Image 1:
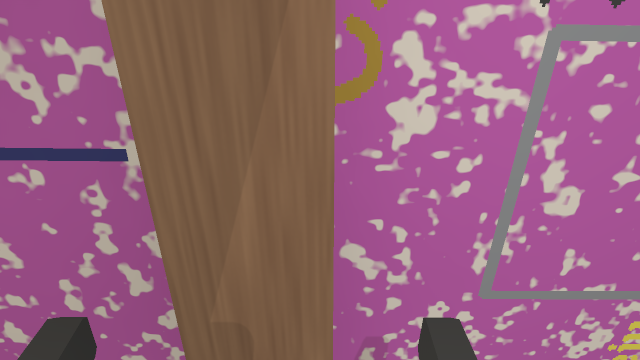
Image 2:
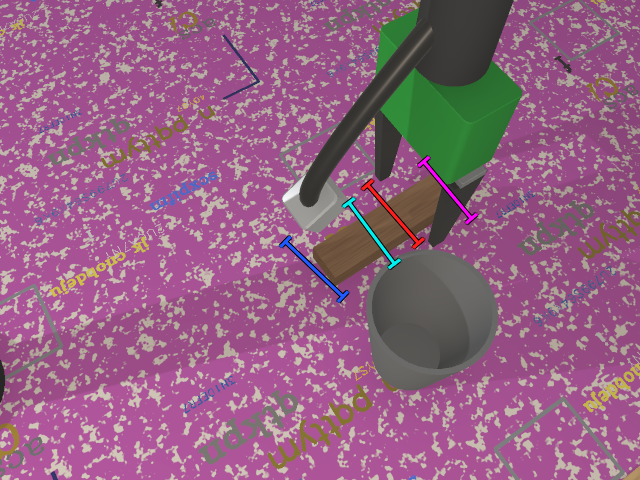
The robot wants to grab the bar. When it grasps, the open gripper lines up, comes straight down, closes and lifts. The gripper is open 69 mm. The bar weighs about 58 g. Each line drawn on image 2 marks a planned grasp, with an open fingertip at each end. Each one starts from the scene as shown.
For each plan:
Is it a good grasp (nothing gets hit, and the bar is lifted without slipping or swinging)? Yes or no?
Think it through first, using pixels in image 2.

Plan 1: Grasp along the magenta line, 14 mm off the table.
Open fingertips: [423, 161] and [471, 218]
Way in: clear.
The fingers overlap it by 7 mm from their tips.
Width at the pads: 32 mm
Once gripped, the pads press on it head-on.
Weight: about 58 g
Center of mass: [391, 224], 60 mm horizontally from the middle of where it's gripped
The pads can hold that.
Answer: Yes

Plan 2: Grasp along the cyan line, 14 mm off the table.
Open fingertips: [348, 202] and [394, 263]
Way in: clear.
The fingers overlap it by 7 mm from their tips.
Width at the pads: 32 mm
Once gripped, the pads press on it head-on.
Weight: about 58 g
Center of mass: [391, 224], 21 mm horizontally from the middle of where it's gripped
The pads can hold that.
Answer: Yes
